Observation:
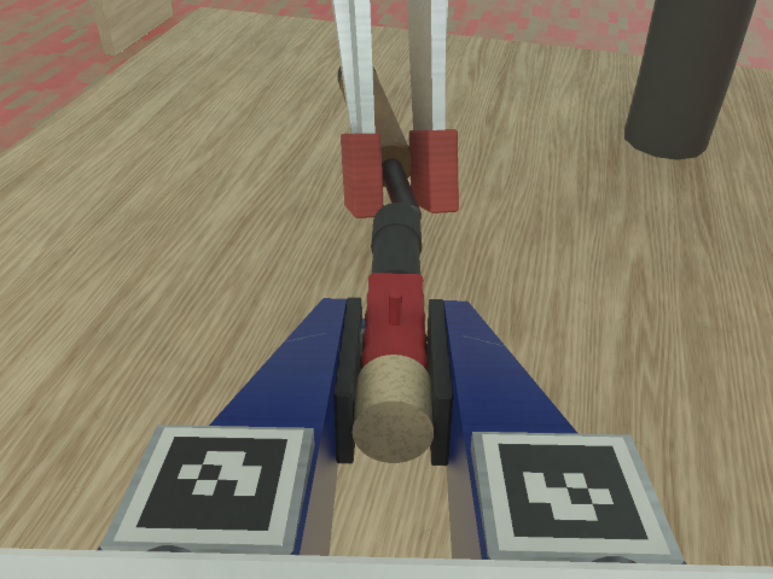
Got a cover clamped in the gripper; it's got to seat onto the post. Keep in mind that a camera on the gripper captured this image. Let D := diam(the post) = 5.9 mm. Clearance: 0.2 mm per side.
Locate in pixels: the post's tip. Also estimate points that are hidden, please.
[410, 219]

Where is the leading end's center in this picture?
[396, 224]

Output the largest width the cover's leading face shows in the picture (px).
48 px

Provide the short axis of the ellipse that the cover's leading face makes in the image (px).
43 px

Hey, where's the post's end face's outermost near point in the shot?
[408, 214]

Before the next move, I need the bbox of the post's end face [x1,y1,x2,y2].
[403, 213, 417, 225]

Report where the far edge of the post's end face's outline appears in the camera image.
[412, 225]

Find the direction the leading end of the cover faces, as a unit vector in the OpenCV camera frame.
[0.02, -0.50, 0.87]

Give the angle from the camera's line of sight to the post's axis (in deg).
32°

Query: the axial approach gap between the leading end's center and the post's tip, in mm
3 mm

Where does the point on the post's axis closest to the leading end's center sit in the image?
[413, 227]

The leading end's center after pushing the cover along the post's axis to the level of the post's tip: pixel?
[394, 216]

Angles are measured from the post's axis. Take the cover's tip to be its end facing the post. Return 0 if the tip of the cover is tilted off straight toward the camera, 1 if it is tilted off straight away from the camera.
1

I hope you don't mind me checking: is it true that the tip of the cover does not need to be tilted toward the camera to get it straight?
No

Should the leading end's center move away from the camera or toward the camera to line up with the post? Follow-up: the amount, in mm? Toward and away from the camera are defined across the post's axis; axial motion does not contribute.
Away, 2 mm

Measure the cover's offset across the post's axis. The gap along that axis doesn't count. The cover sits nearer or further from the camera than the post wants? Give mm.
Nearer, 2 mm.

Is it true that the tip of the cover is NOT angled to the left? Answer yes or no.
yes

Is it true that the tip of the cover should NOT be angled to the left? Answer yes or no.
no
